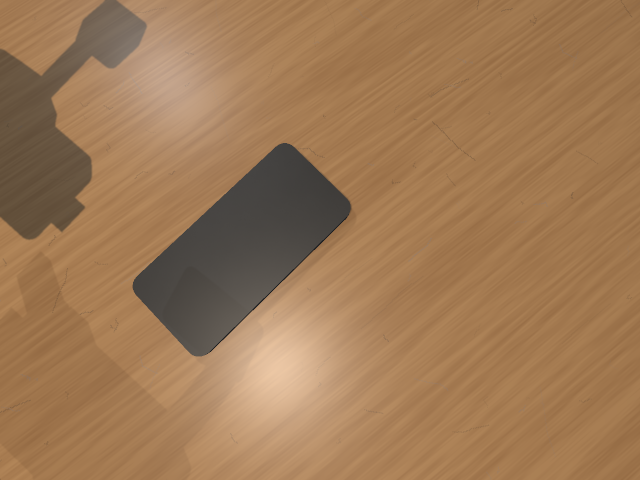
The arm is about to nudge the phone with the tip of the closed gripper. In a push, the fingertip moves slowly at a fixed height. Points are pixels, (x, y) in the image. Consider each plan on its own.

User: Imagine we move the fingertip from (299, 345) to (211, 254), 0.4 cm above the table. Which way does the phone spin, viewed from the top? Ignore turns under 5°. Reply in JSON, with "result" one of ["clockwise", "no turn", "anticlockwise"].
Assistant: {"result": "clockwise"}

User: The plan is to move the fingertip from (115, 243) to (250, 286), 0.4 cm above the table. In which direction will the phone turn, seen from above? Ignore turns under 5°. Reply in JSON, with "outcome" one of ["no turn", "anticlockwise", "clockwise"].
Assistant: {"outcome": "anticlockwise"}

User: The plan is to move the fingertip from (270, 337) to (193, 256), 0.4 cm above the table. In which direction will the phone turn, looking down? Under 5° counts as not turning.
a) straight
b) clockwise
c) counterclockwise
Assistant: b

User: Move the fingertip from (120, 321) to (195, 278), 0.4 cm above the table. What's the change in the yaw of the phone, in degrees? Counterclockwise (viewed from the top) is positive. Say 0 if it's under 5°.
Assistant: 0

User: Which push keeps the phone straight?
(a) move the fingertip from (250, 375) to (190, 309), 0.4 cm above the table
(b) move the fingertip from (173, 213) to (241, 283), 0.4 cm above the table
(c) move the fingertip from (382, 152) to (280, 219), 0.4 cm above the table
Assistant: (c)

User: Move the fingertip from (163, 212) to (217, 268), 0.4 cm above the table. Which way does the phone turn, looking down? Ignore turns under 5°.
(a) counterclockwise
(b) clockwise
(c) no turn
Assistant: a

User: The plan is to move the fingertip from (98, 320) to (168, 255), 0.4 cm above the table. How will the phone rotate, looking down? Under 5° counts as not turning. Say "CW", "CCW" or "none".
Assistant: CW

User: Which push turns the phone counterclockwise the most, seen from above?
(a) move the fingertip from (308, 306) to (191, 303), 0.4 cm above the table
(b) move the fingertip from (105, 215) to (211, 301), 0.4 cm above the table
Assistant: (b)

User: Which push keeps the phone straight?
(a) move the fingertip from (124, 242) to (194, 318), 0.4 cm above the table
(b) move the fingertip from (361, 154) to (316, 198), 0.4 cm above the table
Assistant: (b)
